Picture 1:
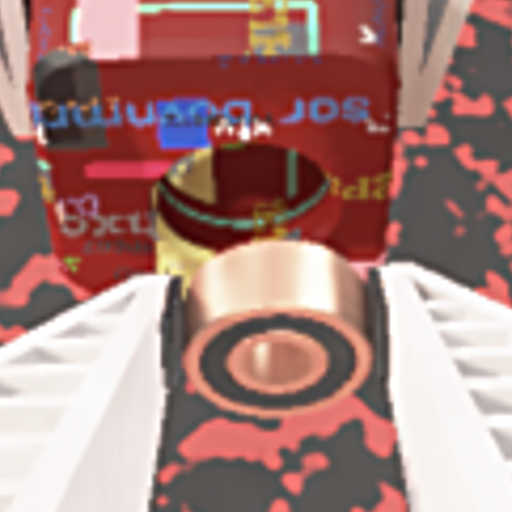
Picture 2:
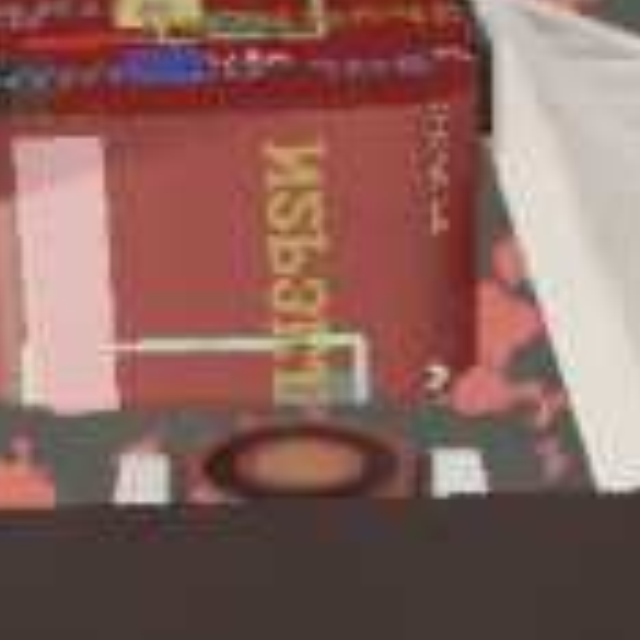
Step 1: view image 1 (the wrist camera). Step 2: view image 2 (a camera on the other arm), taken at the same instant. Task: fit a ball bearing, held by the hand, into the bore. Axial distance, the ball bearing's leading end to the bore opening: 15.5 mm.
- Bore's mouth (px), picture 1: [244, 207]
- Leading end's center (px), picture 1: [276, 301]
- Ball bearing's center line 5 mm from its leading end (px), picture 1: [277, 338]
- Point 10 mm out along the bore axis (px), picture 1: [245, 278]
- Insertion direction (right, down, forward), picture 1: [0.00, -0.86, 0.52]
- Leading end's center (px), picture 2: [300, 463]
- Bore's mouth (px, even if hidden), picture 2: [255, 278]
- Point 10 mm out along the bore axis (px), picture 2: [259, 387]
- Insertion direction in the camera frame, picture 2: [-0.05, -0.94, -0.34]
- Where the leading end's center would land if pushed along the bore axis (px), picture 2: [295, 293]
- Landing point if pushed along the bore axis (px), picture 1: [273, 187]

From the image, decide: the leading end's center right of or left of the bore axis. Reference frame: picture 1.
Right

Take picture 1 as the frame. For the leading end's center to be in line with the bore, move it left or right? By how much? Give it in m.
Left, 0.0032 m

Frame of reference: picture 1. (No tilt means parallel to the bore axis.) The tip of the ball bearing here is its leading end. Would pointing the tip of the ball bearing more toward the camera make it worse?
No

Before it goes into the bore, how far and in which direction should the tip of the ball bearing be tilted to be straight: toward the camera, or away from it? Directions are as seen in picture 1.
3° toward the camera

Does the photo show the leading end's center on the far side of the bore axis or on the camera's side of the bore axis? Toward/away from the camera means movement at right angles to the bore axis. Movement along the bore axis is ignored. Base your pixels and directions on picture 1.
Camera's side

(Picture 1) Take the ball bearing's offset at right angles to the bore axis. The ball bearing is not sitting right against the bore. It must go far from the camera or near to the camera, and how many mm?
Far from the camera, by 3.3 mm.
